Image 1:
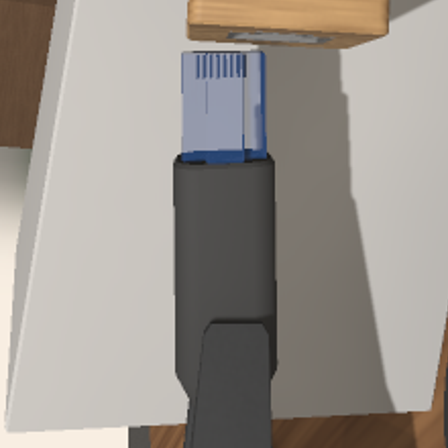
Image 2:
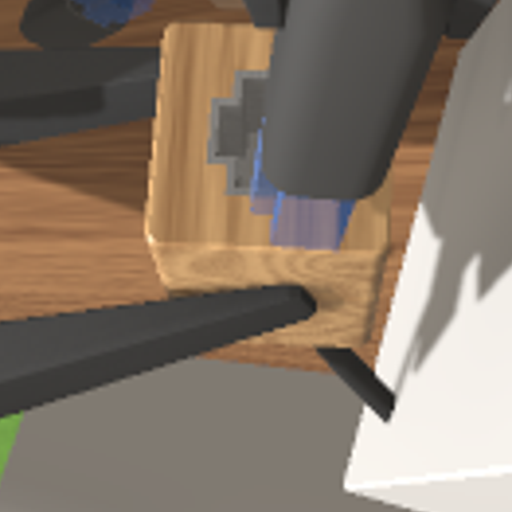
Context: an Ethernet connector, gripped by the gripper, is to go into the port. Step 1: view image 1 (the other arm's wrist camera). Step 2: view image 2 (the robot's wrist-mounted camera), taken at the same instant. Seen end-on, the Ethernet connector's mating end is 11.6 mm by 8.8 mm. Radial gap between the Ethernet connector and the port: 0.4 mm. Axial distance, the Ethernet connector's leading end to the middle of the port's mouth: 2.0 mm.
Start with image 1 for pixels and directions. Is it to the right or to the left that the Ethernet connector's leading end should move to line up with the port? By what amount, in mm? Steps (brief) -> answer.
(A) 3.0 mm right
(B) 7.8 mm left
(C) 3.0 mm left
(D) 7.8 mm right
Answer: Tip at (222, 51), port at (278, 38)
Gap along the axis ≈ 2.0 mm
Pushed straight in, it lands at (223, 37)
Its miss has a component of 55.1 px to the left
Scale that way ≈ 7.06 px/mm
Offset = 55.1 / 7.06 = 7.8 mm
Answer: D
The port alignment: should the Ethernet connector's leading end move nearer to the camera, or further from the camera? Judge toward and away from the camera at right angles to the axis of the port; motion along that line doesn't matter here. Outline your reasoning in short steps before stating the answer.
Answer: Image 1: tip at (222, 51), port at (278, 38)
Image 2: tip at (306, 196), port at (274, 133)
Let g be the gap along the axis, d the offset away from image 1's camera, and s the offset to the right in image 1
s ≈ -7.8 mm
In image 1 it looks 2.3 mm out along the axis: 1.0 g + 0.1 d = 2.3
In image 2 it looks 2.9 mm across the axis (right is positive): 1.0 d + 0.02 s = 2.9
Solving: g = 2.0 mm, d = 3.1 mm
Answer: nearer
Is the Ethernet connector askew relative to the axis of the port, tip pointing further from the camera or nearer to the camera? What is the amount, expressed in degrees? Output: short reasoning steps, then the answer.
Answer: If it were straight, the Ethernet connector would be seen about 86° from end-on
It's seen about 92° from end-on
Its back end leans 92 - 86 = 6° further from the camera, so its tip points nearer to the camera
Answer: 6 deg nearer
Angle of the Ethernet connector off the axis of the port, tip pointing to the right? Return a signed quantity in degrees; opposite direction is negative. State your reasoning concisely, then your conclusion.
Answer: Tip at (222, 51)
30 mm back along its center line: (224, 261)
If it were straight, that would be at (210, 268)
The difference has a component of 13.6 px to the right
At about 7.14 px/mm, that's 13.6 / 7.14 = 1.9 mm
Its back end leans asin(1.9 / 30) = 4° that way, so its tip points to the left
Answer: -4
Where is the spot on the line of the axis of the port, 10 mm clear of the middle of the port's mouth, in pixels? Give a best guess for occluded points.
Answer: (275, 110)
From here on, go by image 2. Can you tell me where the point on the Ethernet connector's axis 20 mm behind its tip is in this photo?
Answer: (332, 104)
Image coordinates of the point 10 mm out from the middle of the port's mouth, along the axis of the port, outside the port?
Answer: (272, 93)
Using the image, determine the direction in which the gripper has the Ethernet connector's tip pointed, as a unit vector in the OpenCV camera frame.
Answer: [-0.16, 0.43, 0.89]
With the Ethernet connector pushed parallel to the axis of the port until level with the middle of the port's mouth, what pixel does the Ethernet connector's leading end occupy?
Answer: (306, 202)
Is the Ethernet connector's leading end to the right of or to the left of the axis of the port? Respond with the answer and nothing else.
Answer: right
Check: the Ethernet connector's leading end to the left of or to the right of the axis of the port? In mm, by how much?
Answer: 3.1 mm right
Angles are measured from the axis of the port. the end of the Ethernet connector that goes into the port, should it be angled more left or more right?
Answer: right
